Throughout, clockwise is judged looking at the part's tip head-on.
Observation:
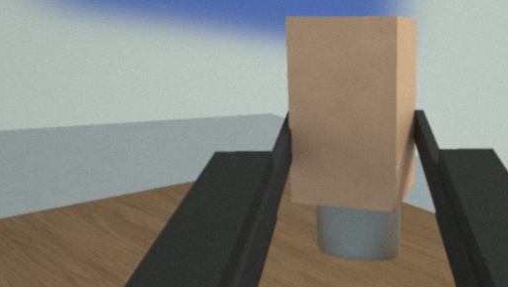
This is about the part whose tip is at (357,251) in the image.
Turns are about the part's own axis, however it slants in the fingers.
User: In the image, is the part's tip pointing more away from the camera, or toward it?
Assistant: Away
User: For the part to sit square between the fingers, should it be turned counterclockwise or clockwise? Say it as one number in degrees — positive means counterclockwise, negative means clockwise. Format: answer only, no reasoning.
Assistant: -17
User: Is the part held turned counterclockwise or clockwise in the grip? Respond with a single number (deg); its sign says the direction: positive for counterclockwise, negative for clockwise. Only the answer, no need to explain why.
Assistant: 17
